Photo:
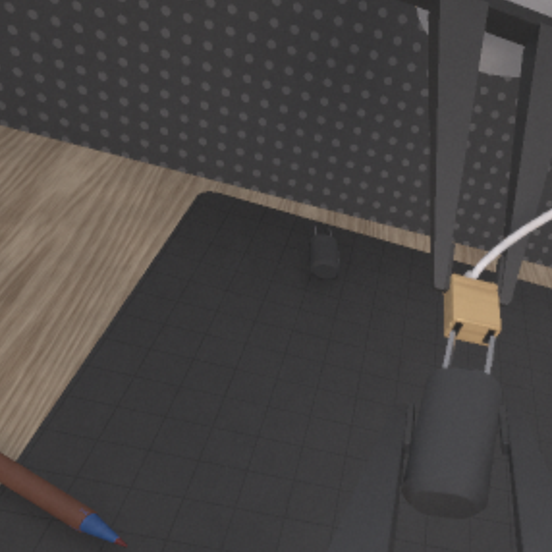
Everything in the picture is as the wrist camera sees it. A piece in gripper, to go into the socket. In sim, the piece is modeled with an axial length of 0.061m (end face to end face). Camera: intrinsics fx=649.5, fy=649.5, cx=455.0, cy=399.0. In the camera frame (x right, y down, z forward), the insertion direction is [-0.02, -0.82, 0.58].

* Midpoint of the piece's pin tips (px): (472, 339)
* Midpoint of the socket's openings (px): (472, 333)
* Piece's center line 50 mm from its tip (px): (448, 471)
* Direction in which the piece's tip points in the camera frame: [0.14, -0.77, 0.62]
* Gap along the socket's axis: 0.0213 m
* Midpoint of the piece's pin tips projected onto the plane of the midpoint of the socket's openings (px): (470, 291)
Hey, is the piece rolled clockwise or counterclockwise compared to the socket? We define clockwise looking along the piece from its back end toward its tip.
Counterclockwise
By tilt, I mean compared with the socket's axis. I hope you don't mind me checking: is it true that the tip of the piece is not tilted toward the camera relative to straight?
Yes
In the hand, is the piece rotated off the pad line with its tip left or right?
Right
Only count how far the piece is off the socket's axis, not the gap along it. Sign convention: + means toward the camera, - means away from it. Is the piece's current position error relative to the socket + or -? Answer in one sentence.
The error is +.
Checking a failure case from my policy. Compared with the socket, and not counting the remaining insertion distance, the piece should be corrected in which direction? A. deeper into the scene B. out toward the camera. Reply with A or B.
A
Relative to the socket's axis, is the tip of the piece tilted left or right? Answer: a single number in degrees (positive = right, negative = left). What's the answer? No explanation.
9
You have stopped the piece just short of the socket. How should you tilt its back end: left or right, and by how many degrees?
Right, 9°
